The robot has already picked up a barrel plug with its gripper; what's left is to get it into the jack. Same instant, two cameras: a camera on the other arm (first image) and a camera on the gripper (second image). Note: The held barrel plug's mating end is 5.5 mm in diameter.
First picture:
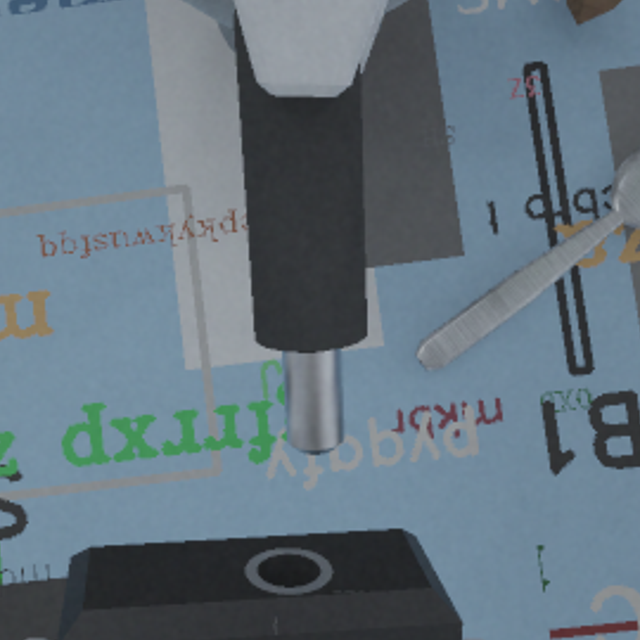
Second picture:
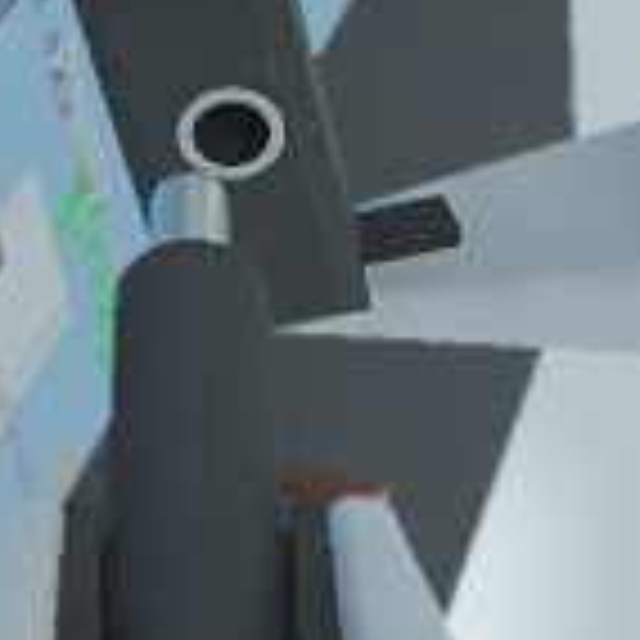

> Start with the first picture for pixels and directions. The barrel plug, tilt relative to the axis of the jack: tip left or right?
right
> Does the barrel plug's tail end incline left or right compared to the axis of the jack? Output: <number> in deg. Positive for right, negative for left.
-3.2
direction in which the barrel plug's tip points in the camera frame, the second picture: [0.00, -0.51, 0.86]
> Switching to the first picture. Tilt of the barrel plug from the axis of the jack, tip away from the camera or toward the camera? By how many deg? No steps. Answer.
0.4 deg toward
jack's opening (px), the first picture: [288, 570]
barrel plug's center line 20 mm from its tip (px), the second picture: [192, 395]
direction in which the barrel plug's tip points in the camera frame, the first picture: [0.07, 0.94, 0.32]
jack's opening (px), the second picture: [231, 133]
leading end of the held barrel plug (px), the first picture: [316, 446]
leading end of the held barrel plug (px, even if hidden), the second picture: [189, 196]
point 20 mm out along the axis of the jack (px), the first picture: [289, 373]
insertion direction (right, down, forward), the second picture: [0.00, -0.47, 0.88]
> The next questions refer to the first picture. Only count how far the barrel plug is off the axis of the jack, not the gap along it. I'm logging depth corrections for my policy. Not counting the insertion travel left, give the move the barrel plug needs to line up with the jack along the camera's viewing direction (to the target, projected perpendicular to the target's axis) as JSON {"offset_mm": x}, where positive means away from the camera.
{"offset_mm": -3.1}
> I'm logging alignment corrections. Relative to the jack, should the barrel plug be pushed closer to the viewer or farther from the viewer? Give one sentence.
It should be pushed closer to the viewer.
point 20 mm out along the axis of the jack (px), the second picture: [240, 293]
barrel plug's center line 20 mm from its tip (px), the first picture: [306, 236]
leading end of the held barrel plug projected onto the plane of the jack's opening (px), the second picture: [188, 110]
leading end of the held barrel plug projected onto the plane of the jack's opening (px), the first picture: [314, 554]
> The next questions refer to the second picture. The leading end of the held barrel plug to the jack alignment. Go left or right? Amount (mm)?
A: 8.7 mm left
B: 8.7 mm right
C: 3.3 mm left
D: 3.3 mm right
D
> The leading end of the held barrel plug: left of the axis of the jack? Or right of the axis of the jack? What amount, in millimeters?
3.3 mm left
